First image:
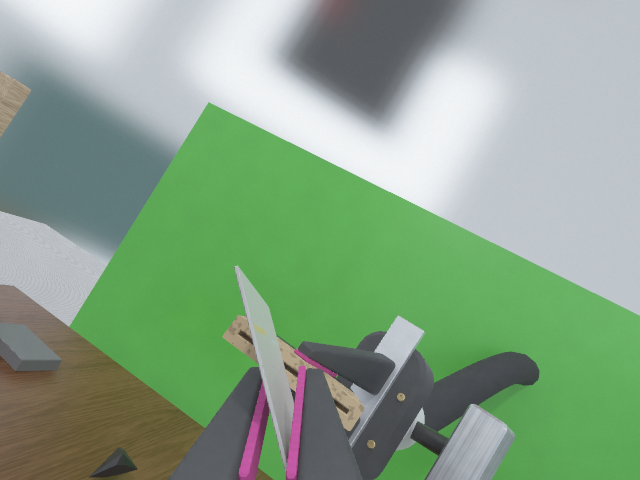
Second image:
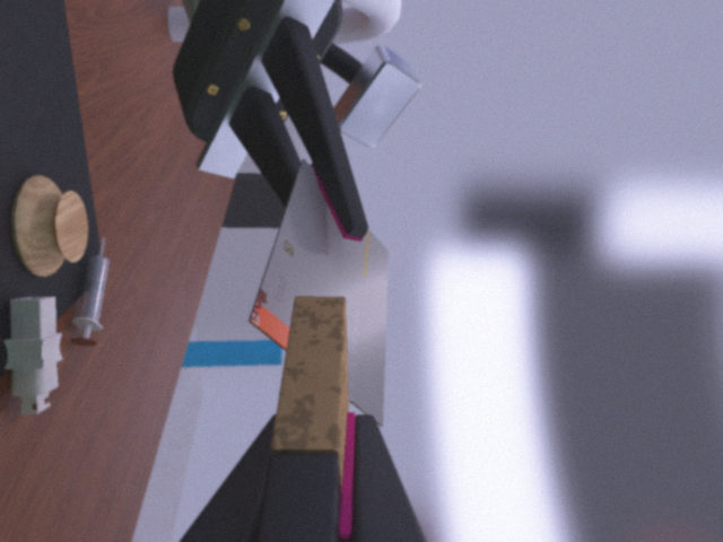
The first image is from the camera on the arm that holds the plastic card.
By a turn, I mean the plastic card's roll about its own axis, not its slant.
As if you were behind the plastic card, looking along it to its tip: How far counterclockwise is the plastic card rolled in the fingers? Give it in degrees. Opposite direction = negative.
+18
